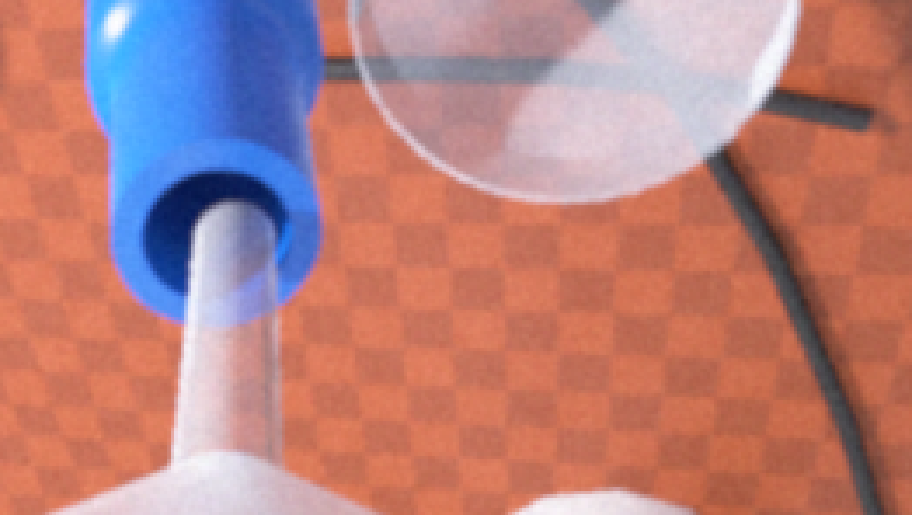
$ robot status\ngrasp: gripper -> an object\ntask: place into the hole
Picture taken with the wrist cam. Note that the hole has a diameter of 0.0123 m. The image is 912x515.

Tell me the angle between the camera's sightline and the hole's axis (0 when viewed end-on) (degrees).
33

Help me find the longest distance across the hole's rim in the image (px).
151

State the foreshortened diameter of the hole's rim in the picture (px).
133

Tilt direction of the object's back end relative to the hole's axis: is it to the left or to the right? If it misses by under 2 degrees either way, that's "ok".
Left

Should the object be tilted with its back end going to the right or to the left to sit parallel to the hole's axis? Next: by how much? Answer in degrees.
4 degrees right

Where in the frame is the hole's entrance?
[216, 238]

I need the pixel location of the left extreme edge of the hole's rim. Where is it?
[141, 245]

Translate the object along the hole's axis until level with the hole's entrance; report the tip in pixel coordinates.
[235, 235]

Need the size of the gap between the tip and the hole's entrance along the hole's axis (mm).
0.4

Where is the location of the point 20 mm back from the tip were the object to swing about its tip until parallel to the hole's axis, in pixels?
[248, 395]

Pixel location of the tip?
[235, 238]

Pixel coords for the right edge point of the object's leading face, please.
[274, 235]
